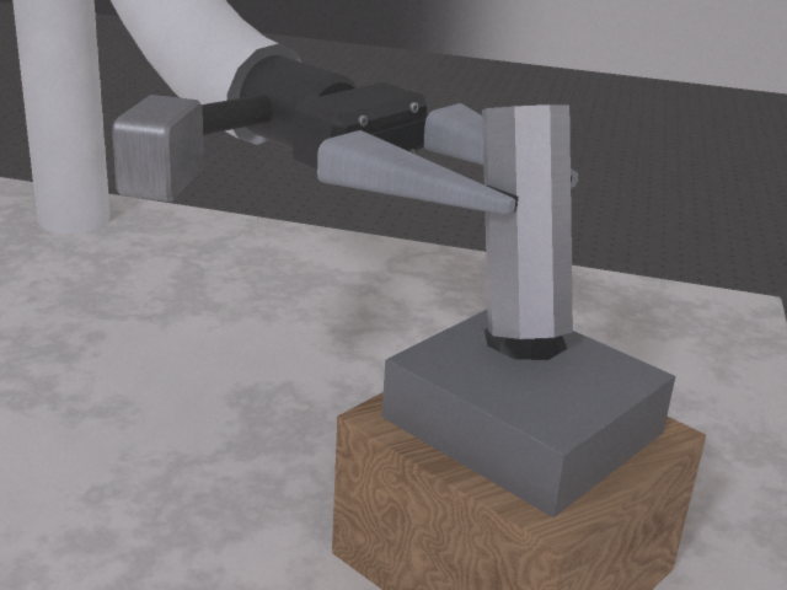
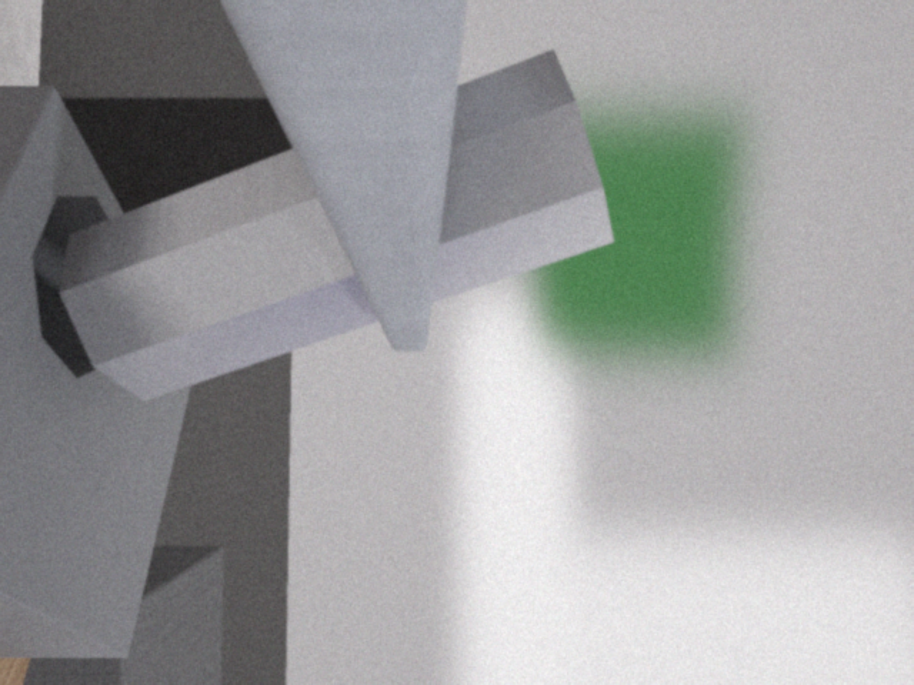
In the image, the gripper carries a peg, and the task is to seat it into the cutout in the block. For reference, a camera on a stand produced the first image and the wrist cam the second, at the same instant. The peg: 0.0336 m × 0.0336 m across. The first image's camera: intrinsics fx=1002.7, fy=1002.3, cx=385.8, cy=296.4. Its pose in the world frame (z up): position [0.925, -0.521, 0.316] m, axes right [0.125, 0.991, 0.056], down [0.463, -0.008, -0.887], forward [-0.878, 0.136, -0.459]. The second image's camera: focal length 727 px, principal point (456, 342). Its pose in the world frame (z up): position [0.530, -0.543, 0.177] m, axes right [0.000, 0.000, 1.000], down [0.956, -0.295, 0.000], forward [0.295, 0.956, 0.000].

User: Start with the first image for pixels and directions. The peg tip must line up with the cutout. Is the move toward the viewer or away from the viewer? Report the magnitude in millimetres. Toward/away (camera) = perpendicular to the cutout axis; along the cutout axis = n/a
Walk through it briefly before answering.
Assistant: The first image: leading end at (529, 331), cutout at (525, 339)
The second image: leading end at (126, 313), cutout at (86, 285)
Let g be the gap along the axis, d the offset away from the first image's camera, and s the offset to the right in the first image
s ≈ 1.5 mm
In the first image it looks 3.7 mm out along the axis: 0.88 g + 0.48 d = 3.7
In the second image it looks 5.6 mm across the axis (down is positive): -1.0 d + 0.1 s = 5.6
Solving: g = 7.2 mm, d = -5.4 mm
So: 5.4 mm away
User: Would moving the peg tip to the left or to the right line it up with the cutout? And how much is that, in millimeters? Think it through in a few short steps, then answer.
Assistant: Leading end at (529, 331), cutout at (525, 339)
Gap along the axis ≈ 7.3 mm
Pushed straight in, it lands at (527, 345)
Its miss has a component of 3.6 px to the right
Scale that way ≈ 2.35 px/mm
Offset = 3.6 / 2.35 = 1.5 mm
So: 1.5 mm left
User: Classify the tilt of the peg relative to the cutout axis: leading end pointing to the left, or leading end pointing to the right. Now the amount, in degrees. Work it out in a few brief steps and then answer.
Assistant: Leading end at (529, 331)
50 mm back along its center line: (527, 212)
If it were straight, that would be at (545, 222)
The difference has a component of 19.1 px to the left
At about 2.47 px/mm, that's 19.1 / 2.47 = 7.7 mm
Its tail end leans asin(7.7 / 50) = 9° that way, so its leading end points to the right
So: 9° right
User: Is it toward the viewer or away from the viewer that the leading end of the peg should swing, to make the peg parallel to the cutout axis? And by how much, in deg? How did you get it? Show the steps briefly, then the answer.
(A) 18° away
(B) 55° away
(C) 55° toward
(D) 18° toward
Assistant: If it were straight, the peg would be seen about 62° from end-on
It's seen about 80° from end-on
Its tail end leans 80 - 62 = 18° away from the viewer, so its leading end points toward the viewer
So: A
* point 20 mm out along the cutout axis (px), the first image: (530, 298)
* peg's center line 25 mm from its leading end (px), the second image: (239, 272)
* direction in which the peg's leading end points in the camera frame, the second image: [-0.94, 0.31, 0.15]
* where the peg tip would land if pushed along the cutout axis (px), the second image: (90, 313)
